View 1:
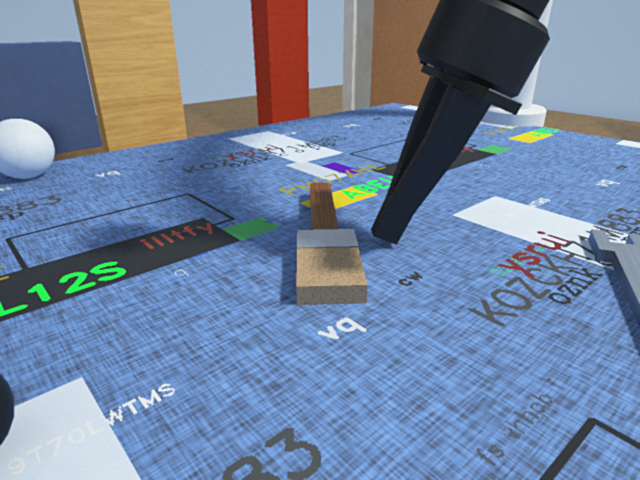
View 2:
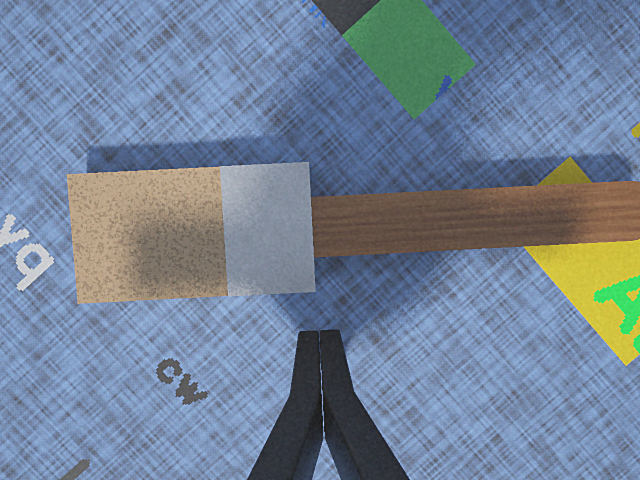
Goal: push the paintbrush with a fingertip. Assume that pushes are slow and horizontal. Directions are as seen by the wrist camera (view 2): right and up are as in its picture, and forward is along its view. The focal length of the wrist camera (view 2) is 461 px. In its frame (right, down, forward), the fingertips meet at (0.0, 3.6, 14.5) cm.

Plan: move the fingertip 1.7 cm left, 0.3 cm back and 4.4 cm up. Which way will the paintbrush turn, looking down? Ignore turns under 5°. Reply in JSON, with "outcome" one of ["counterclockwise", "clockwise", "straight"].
{"outcome": "clockwise"}
